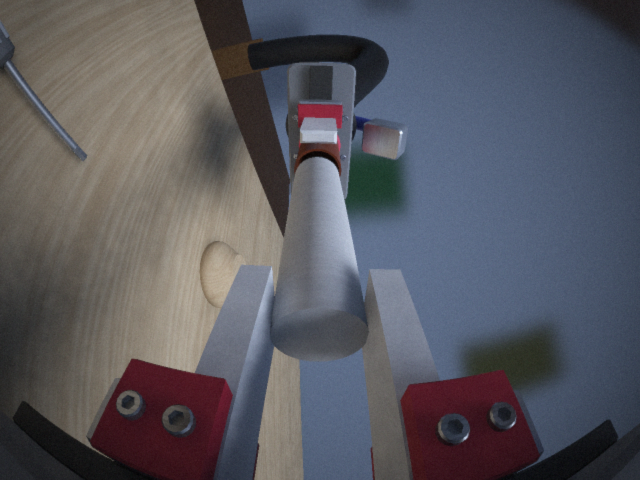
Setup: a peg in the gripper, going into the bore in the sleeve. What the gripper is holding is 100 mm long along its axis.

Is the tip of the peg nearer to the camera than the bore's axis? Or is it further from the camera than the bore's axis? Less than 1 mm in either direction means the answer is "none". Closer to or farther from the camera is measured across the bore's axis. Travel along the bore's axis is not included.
none
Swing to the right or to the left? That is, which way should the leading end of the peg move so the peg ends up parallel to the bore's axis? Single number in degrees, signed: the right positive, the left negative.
+2
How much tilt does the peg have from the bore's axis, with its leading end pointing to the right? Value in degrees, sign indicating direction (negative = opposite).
-2
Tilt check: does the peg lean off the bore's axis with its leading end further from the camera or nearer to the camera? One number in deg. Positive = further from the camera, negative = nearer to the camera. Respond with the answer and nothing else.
+3
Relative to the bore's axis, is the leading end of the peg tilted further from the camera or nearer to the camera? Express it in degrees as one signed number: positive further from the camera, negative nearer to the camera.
+3
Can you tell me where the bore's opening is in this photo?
(317, 170)
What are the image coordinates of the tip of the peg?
(316, 178)
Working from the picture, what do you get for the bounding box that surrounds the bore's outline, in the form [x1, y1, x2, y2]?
[296, 150, 339, 189]
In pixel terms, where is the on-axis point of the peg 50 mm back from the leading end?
(317, 227)
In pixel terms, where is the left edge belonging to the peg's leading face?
(294, 176)
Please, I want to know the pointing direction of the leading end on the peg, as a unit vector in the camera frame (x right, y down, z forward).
[-0.02, -0.58, 0.81]
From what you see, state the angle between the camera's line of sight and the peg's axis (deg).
22 degrees
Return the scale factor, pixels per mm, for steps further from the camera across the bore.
1.5
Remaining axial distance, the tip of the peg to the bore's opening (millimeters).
10 mm
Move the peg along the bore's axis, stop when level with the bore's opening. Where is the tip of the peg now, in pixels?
(317, 170)
